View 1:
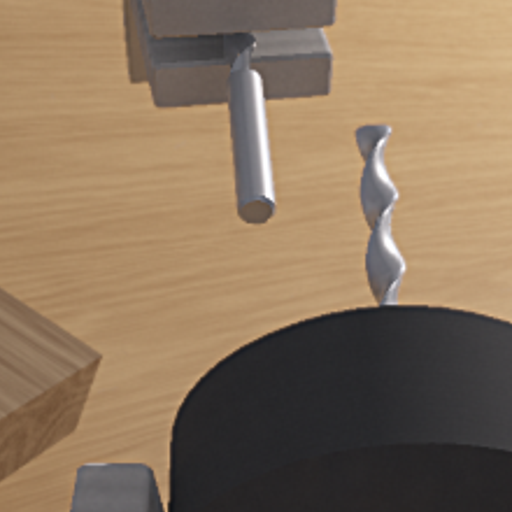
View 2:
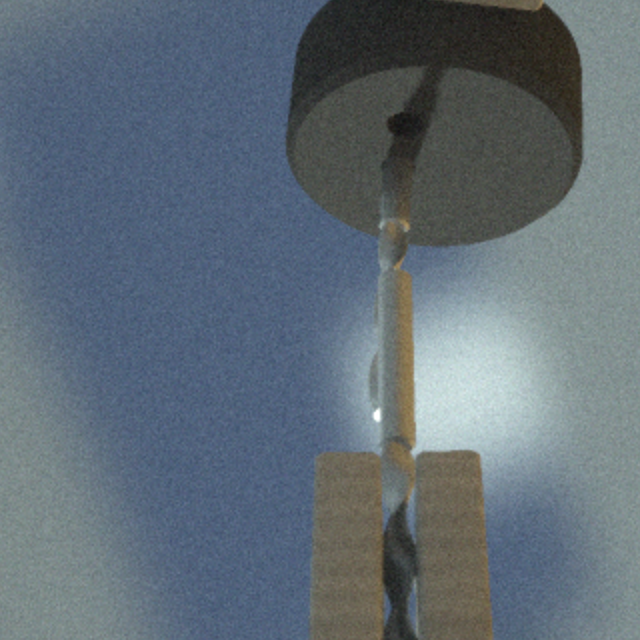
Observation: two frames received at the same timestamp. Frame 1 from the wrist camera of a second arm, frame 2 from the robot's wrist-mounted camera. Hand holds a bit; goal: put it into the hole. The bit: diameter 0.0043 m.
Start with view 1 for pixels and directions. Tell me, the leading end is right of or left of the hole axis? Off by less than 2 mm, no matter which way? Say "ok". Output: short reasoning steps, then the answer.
Leading end at (256, 212), hole at (302, 412)
Gap along the axis ≈ 27.5 mm
Pushed straight in, it lands at (259, 413)
Its miss has a component of 43.0 px left
Scale that way ≈ 10.28 px/mm
Offset = 43.0 / 10.28 = 4.2 mm
Final answer: Left
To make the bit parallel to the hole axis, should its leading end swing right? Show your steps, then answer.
Leading end at (256, 212)
30 mm back along its center line: (241, 52)
If it were straight, that would be at (254, 38)
The difference has a component of 13.8 px left
At about 8.12 px/mm, that's 13.8 / 8.12 = 1.7 mm
Its rear end leans asin(1.7 / 30) = 3° that way, so its leading end points right
Final answer: No
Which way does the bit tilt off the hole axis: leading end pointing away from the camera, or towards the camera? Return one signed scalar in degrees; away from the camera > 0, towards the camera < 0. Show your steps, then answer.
Leading end at (256, 212)
30 mm back along its center line: (241, 52)
If it were straight, that would be at (254, 38)
The difference has a component of 13.4 px away from the camera
At about 6.7 px/mm, that's 13.4 / 6.7 = 2.0 mm
Its rear end leans asin(2.0 / 30) = 4° that way, so its leading end points towards the camera
Final answer: -4
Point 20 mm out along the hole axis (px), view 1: (296, 261)
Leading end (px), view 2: (394, 276)
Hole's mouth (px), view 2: (404, 125)
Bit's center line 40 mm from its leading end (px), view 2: (399, 580)
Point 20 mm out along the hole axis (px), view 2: (396, 245)
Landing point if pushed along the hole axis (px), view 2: (406, 104)
